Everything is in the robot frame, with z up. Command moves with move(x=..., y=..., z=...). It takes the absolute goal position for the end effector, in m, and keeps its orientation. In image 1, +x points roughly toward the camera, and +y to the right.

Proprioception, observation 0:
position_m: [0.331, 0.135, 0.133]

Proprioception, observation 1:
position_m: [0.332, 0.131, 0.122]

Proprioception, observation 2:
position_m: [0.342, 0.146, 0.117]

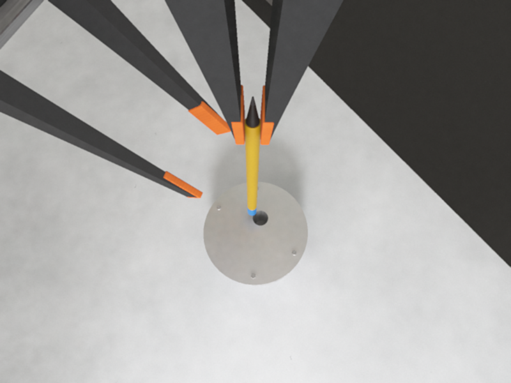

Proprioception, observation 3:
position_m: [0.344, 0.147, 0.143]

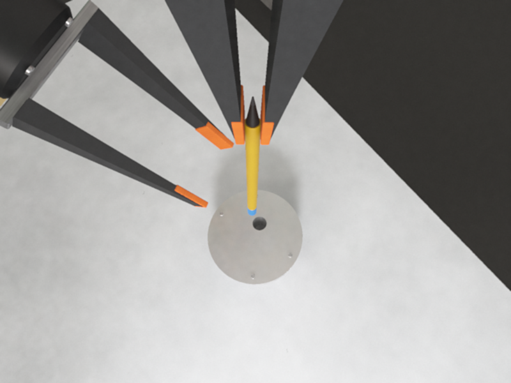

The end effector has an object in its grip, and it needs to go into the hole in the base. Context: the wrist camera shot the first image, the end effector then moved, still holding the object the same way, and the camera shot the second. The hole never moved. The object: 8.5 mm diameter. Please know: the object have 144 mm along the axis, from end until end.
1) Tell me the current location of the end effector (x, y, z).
[0.344, 0.147, 0.143]
